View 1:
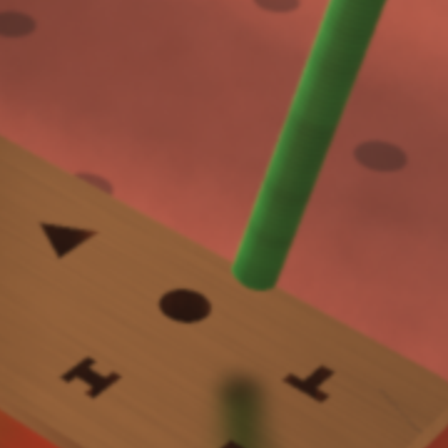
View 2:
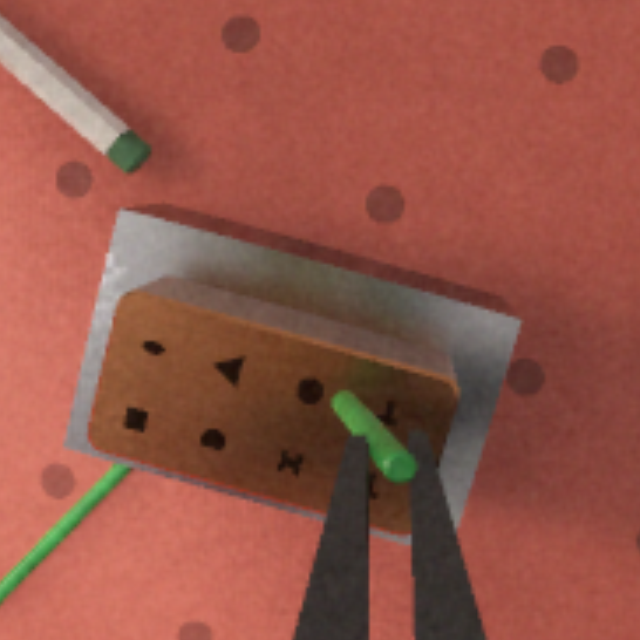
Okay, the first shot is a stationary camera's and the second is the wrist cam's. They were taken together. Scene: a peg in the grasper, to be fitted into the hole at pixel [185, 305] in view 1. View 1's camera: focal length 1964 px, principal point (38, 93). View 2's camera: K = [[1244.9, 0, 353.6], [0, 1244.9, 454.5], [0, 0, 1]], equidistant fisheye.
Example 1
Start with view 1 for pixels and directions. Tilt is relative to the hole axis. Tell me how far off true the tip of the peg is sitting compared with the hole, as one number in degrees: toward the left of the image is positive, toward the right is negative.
10°

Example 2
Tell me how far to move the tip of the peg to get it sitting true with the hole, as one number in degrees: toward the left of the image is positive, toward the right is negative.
-10°

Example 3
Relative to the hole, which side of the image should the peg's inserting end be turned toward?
Right

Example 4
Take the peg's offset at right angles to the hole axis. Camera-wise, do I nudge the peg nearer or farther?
farther

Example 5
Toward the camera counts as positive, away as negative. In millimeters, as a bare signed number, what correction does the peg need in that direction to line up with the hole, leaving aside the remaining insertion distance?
-3

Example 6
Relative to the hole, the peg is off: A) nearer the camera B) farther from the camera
A

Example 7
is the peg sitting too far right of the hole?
yes

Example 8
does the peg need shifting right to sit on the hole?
no
